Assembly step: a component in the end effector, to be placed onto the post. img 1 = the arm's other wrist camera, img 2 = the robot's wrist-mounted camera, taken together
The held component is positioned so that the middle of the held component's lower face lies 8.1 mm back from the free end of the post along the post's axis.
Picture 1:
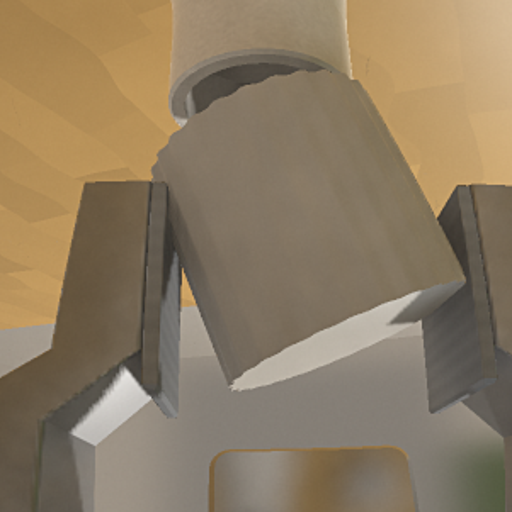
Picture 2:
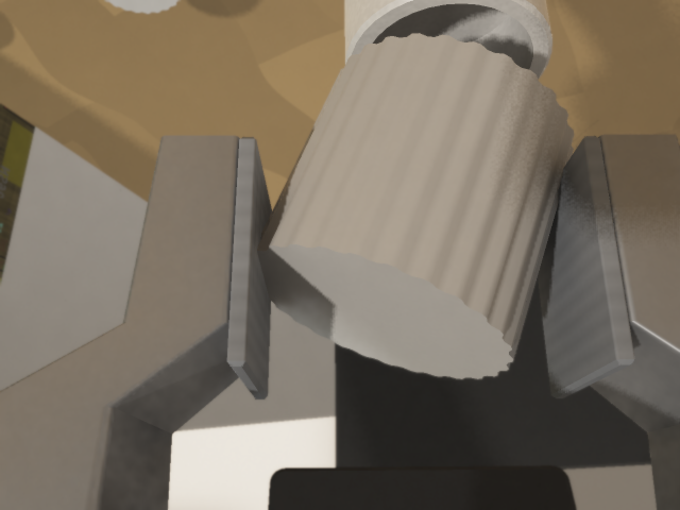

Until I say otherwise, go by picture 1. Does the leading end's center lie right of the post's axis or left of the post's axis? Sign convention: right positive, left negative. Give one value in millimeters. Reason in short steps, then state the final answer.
Leading end at (262, 146), post at (261, 109)
Gap along the axis ≈ 8.1 mm
Pushed straight on, it lands at (261, 99)
Its miss has a component of 0.4 px right
Scale that way ≈ 6.74 px/mm
Offset = 0.4 / 6.74 = 0.1 mm
So: 0.1
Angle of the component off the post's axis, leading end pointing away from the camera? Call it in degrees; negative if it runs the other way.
-1
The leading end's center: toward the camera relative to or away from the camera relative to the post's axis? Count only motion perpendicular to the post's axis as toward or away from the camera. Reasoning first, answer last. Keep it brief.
Picture 1: leading end at (262, 146), post at (261, 109)
Picture 2: leading end at (449, 126), post at (447, 66)
Let g be the gap along the axis, d the offset away from picture 1's camera, and s the offset to the right in picture 1
s ≈ 0.1 mm
In picture 1 it looks 5.3 mm out along the axis: 0.83 g + 0.55 d = 5.3
In picture 2 it looks 7.9 mm out along the axis: 0.77 g - 0.63 d - 0.1 s = 7.9
Solving: g = 8.1 mm, d = -2.6 mm
So: toward
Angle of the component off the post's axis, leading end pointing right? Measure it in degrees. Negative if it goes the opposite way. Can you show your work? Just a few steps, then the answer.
Leading end at (262, 146)
20 mm back along its center line: (320, 271)
If it were straight, that would be at (264, 281)
The difference has a component of 56.1 px right
At about 7.72 px/mm, that's 56.1 / 7.72 = 7.3 mm
Its tail end leans asin(7.3 / 20) = 21° that way, so its leading end points left
So: -21
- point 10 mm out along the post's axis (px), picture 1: (262, 167)
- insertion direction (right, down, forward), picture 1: [0.00, -0.96, 0.29]
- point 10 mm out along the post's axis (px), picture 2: (452, 126)
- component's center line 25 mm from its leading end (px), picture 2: (388, 284)
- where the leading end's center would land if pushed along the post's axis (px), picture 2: (444, 78)
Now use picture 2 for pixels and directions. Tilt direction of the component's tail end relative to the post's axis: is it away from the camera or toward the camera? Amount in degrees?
toward, 5°
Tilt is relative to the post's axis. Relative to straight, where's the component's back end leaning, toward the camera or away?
It's leaning toward the camera.
